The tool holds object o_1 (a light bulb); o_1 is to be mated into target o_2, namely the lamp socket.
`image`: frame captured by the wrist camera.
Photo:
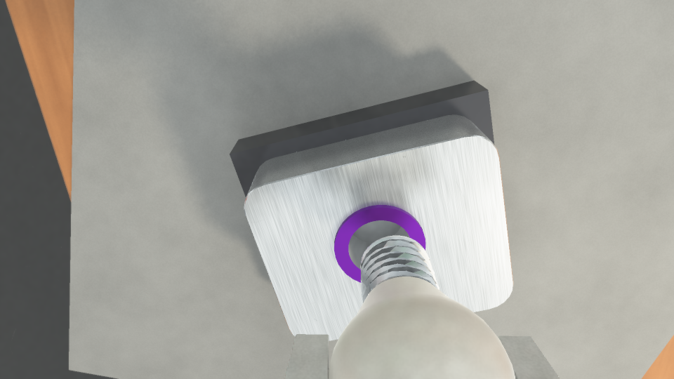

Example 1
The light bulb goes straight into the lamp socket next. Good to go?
No. Shift the light bulb 4.3 mm left and 5.8 mm to the far side. Then push it straight in.
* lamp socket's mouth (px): (379,248)
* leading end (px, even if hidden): (394,263)
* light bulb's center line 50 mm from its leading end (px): (415,369)
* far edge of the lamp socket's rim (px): (385,273)
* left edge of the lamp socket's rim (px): (349,253)
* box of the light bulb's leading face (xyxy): [362, 236, 425, 288]
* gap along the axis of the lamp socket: 20.9 mm
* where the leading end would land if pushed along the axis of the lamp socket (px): (387,234)
